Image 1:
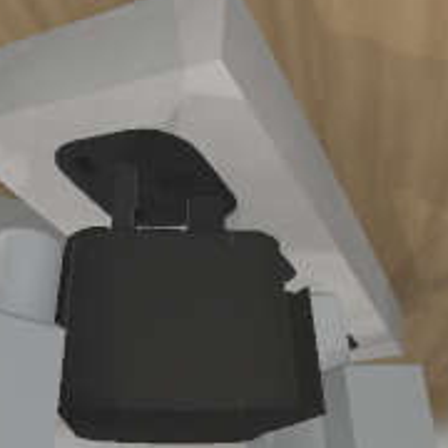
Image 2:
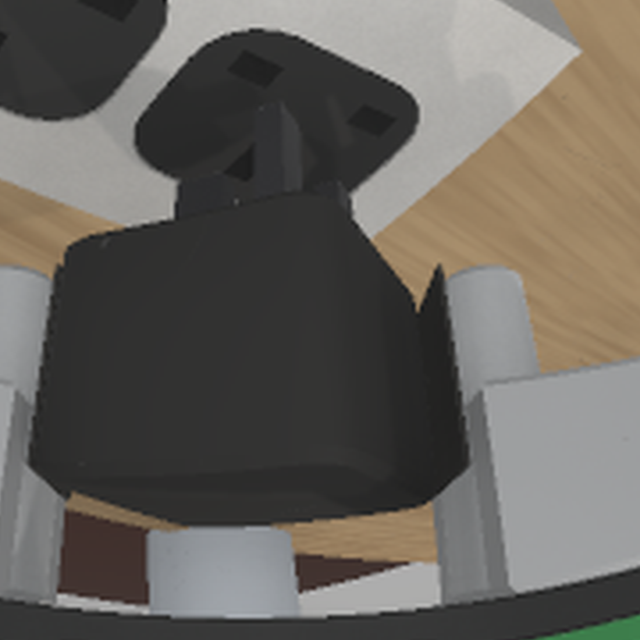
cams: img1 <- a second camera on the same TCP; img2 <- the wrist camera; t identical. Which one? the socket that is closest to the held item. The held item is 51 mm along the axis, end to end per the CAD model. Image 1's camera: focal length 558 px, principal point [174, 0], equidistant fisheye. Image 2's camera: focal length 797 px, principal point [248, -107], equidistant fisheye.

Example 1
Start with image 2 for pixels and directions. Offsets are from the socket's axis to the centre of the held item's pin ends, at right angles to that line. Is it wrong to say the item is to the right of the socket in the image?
Yes
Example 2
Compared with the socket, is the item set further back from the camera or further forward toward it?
Further back
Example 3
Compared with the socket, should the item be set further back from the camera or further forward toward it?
Further forward
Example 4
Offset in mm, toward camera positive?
-3.1 mm
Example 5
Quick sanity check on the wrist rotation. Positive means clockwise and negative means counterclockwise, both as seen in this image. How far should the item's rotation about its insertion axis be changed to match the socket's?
-29.6°
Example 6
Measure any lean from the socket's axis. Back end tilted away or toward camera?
away
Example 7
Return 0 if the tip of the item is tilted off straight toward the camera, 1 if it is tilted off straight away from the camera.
0
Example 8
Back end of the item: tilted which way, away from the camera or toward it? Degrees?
Away from the camera, 5.7°
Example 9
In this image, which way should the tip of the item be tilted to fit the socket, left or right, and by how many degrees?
Left, 5.3 degrees
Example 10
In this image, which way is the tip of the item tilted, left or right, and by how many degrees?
Right, 5.3 degrees
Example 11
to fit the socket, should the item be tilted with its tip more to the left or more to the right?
left
